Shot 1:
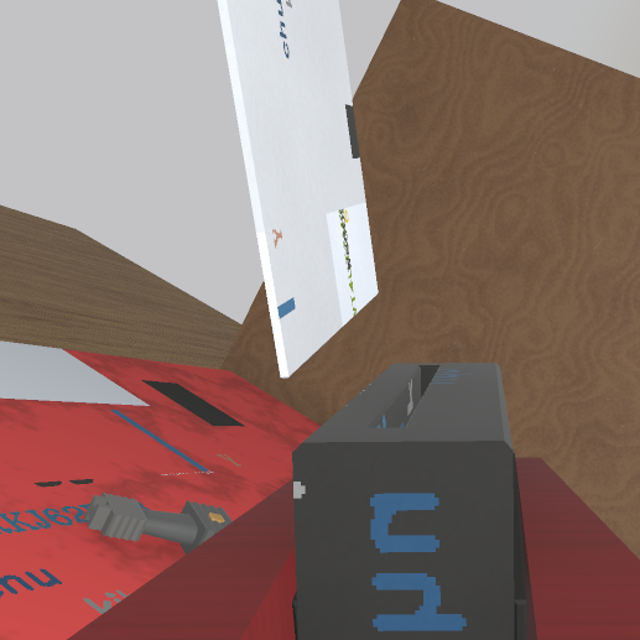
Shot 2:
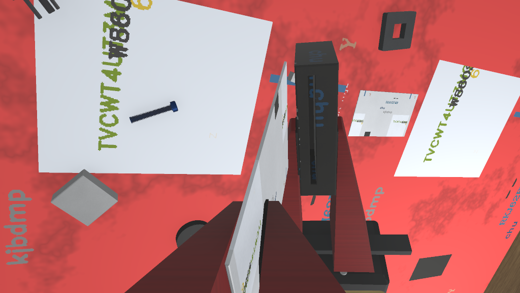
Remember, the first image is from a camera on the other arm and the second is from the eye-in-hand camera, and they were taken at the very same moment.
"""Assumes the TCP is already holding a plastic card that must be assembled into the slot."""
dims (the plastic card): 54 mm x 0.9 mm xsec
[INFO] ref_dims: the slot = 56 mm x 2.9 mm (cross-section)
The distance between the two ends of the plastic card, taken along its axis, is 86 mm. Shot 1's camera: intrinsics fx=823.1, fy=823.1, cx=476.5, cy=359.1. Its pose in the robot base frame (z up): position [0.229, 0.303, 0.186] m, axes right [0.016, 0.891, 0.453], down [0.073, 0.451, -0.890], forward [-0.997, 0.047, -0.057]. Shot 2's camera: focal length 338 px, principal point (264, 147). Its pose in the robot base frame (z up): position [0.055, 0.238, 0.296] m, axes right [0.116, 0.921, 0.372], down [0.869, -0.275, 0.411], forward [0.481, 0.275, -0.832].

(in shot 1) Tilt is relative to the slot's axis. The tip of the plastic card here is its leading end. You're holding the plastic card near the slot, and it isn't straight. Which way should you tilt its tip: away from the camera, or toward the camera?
toward
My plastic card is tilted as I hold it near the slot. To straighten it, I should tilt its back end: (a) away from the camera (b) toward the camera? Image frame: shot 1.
a
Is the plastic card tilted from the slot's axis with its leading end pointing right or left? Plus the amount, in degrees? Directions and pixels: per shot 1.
6.4° right
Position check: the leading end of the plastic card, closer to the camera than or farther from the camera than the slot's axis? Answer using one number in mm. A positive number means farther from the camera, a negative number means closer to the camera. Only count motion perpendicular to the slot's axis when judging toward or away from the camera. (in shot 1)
13
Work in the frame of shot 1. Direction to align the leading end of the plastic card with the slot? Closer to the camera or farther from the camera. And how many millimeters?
13 mm closer
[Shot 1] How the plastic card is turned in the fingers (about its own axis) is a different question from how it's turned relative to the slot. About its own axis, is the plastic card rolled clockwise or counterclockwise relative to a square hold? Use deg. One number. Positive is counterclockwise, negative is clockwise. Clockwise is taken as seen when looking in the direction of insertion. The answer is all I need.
1.1
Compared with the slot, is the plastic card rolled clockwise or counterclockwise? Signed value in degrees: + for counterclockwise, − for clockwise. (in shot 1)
-3.2
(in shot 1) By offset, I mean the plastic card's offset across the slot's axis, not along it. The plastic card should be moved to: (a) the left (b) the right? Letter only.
b
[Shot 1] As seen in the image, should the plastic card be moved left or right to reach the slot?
Right
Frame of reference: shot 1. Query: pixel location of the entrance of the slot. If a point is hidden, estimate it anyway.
(414, 387)
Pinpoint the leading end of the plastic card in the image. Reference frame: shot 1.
(340, 327)
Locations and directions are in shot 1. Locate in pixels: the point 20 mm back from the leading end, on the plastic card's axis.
(319, 179)
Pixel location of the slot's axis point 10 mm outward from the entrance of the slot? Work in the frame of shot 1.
(412, 307)
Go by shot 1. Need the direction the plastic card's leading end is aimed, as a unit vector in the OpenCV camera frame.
[0.11, 0.97, 0.23]
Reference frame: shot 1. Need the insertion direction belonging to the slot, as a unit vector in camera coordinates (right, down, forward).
[0.01, 1.00, 0.09]
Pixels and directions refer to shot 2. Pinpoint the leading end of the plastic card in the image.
(286, 120)
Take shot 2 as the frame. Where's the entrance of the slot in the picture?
(312, 134)
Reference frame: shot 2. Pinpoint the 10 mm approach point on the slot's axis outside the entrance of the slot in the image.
(313, 146)
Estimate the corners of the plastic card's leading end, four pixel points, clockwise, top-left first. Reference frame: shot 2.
(284, 64), (286, 64), (288, 165), (286, 164)
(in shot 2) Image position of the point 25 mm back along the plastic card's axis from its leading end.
(278, 158)
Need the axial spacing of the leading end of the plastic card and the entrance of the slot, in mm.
7
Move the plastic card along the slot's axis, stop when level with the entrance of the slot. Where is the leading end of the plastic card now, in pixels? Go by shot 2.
(287, 113)
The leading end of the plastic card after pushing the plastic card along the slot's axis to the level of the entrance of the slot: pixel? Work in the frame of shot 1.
(342, 378)
